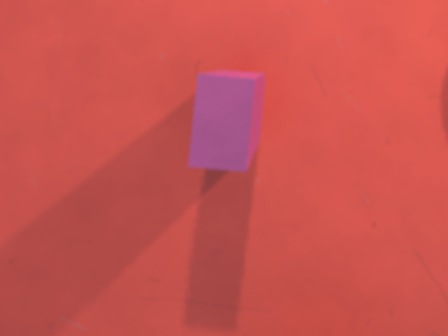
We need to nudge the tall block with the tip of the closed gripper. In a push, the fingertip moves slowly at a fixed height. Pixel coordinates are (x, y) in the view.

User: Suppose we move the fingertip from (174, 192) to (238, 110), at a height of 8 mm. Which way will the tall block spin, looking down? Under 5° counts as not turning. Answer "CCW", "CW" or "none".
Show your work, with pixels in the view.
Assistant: In the view, it goes mostly up.
The center of mass is at (233, 112). Projected to the push's height, it's at (240, 106).
The push's line passes through the center of mass.
Pushing up, through the center of mass, slides it with almost no turn.
Answer: none
